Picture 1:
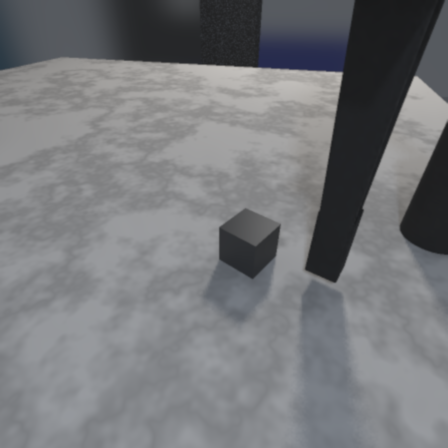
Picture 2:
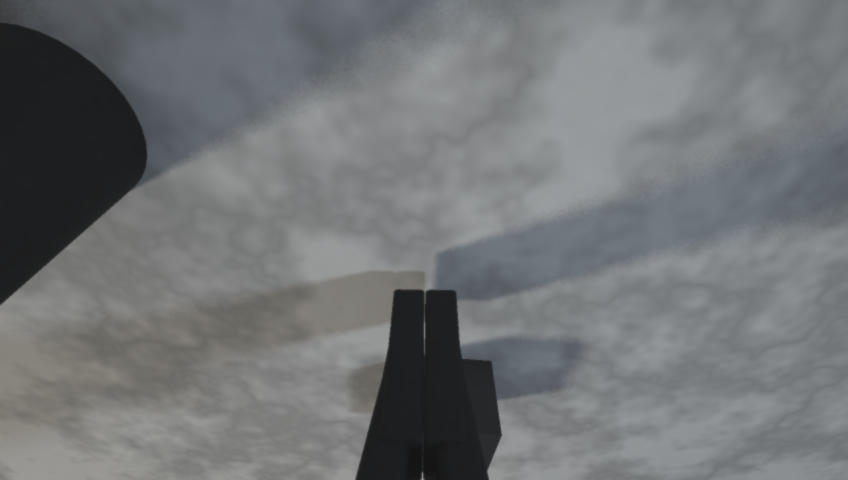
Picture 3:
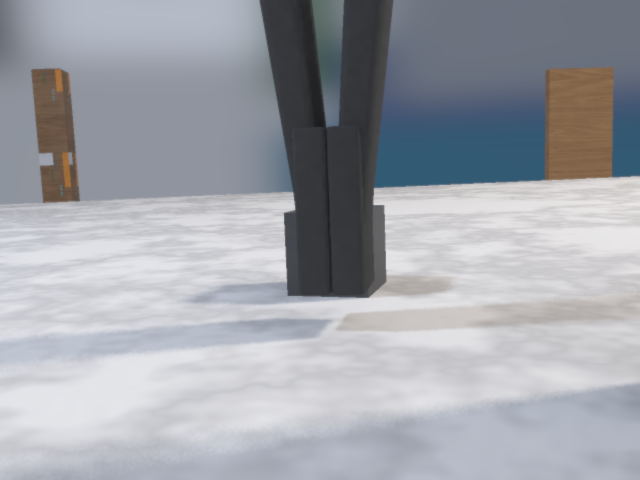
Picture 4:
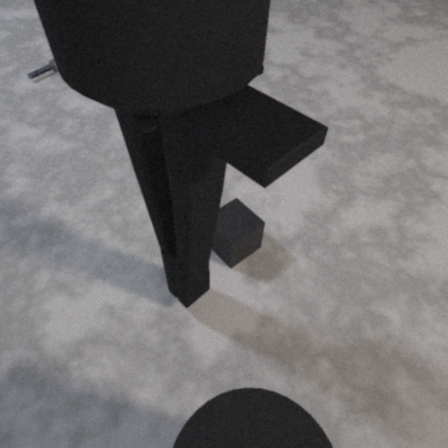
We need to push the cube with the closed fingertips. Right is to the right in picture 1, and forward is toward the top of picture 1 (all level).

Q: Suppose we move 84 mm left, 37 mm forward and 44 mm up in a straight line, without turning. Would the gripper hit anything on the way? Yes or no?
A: Yes
